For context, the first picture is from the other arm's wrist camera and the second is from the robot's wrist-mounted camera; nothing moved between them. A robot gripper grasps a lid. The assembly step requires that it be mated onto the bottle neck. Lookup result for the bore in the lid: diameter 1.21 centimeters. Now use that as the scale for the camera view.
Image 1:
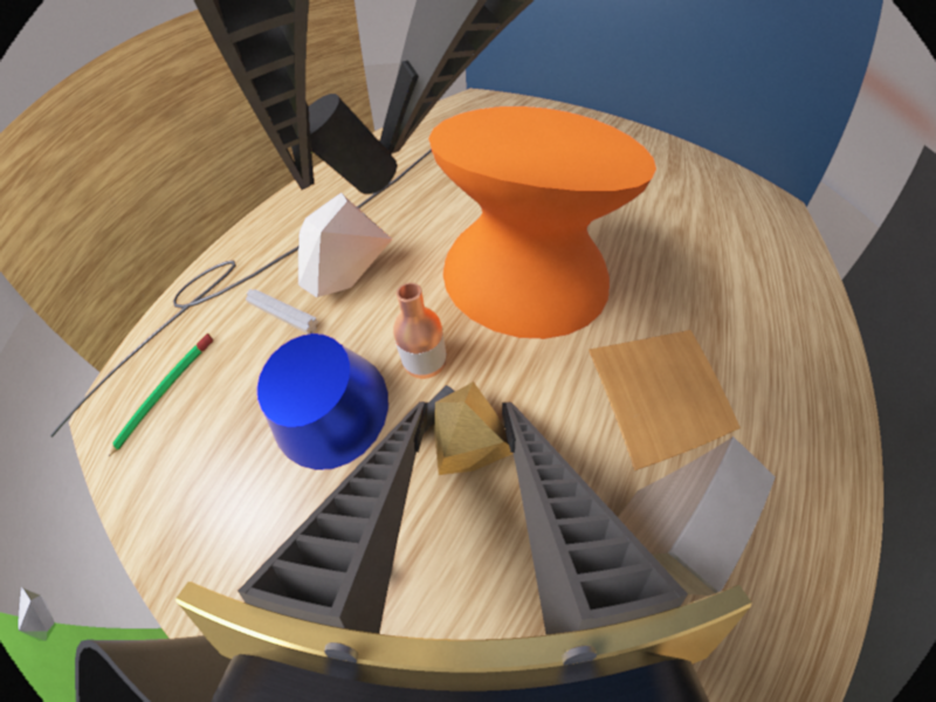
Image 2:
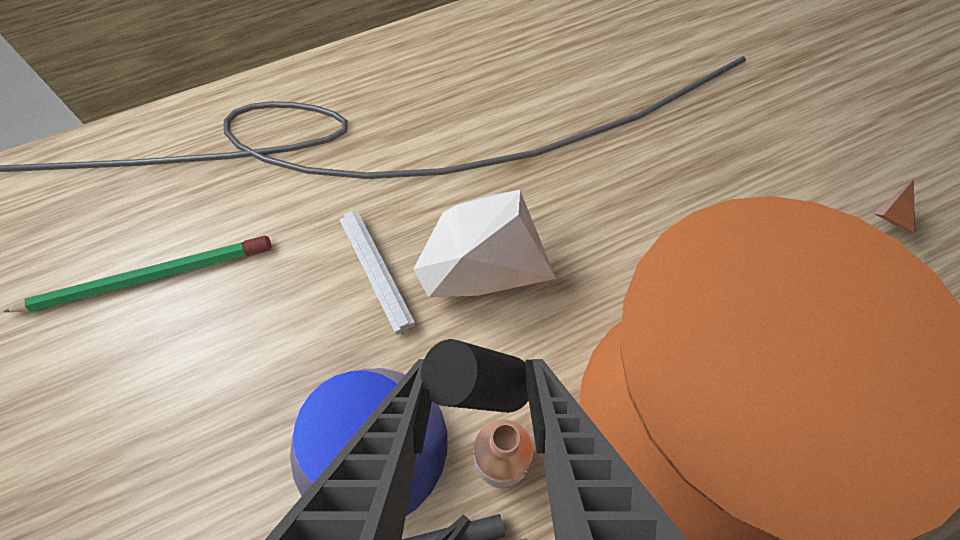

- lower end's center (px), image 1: (376, 174)
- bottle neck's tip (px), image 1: (408, 291)
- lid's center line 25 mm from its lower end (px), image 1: (325, 125)
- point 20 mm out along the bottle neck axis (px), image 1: (400, 251)
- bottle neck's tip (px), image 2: (505, 437)
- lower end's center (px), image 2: (508, 384)
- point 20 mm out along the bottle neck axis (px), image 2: (507, 425)
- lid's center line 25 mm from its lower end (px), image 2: (459, 374)
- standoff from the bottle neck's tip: 48.4 mm
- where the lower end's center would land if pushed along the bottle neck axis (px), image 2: (503, 422)
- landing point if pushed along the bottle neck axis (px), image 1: (401, 284)

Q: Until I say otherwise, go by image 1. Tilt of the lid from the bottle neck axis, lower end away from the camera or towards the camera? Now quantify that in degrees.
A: away, 19°

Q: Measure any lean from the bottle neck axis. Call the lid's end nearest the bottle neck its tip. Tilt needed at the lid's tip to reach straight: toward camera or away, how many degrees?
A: Toward, 19°

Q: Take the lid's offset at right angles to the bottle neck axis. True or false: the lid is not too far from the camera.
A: False

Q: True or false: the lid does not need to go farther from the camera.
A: True

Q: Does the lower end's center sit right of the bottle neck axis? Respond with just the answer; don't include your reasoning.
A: no
